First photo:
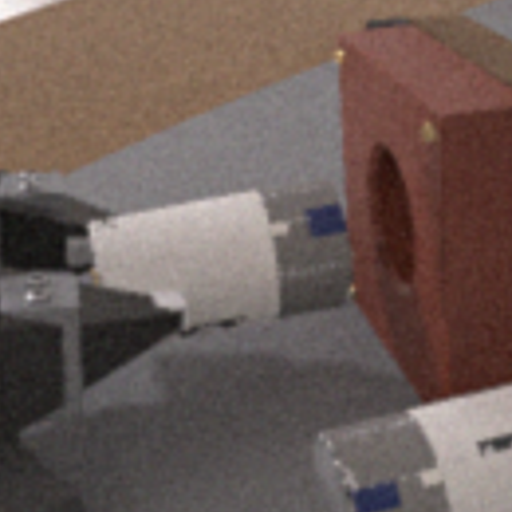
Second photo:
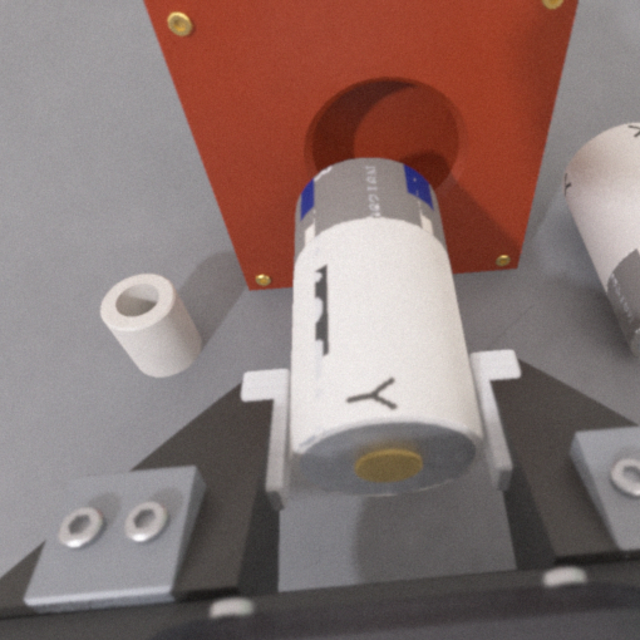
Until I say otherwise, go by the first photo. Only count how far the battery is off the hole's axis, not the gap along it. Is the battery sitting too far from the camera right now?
Yes
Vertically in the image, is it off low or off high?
Low
